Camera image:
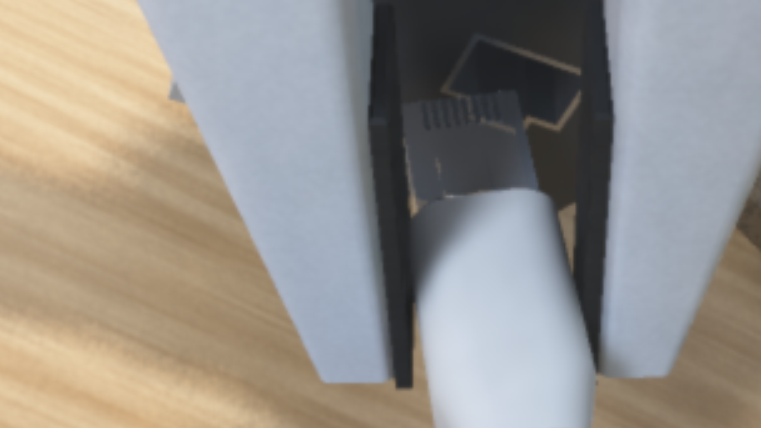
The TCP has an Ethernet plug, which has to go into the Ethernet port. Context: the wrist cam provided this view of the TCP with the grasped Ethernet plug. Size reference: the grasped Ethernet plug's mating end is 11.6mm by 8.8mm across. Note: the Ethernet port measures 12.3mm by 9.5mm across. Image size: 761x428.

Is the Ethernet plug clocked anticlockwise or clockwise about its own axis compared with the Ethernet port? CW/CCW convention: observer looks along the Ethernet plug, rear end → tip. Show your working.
Across its tip, its midline runs from (400, 125) to (515, 110)
Matched to the Ethernet port, that would run from (405, 107) to (509, 128)
So it's rolled about 26° anticlockwise
Answer: Anticlockwise
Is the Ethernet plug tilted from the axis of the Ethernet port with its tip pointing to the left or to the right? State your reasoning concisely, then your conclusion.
Tip at (458, 117)
30 mm back along its center line: (507, 367)
If it were straight, that would be at (458, 356)
The difference has a component of 49.2 px to the right
At about 11.33 px/mm, that's 49.2 / 11.33 = 4.3 mm
Its rear end leans asin(4.3 / 30) = 8° that way, so its tip points to the left
Answer: Left
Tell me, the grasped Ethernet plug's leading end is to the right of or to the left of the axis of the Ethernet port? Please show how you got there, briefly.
Tip at (458, 117), Ethernet port at (518, 83)
Gap along the axis ≈ 4.1 mm
Pushed straight in, it lands at (458, 89)
Its miss has a component of 60.1 px to the left
Scale that way ≈ 9.84 px/mm
Offset = 60.1 / 9.84 = 6.1 mm
Answer: Left
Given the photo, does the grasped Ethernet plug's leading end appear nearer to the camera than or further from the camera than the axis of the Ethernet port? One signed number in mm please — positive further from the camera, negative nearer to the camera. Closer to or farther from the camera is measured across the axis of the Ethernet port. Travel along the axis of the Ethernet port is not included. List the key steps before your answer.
Tip at (458, 117), Ethernet port at (518, 83)
Gap along the axis ≈ 4.1 mm
Pushed straight in, it lands at (458, 89)
Its miss has a component of 5.5 px further from the camera
Scale that way ≈ 7.29 px/mm
Offset = 5.5 / 7.29 = 0.8 mm
Answer: 0.8
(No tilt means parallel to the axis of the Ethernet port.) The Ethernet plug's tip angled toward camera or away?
toward
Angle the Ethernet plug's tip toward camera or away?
away
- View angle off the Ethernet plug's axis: 49 deg
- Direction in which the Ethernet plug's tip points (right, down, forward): [-0.16, -0.80, 0.57]
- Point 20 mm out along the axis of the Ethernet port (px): (523, 230)
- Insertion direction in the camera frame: [-0.02, -0.77, 0.64]
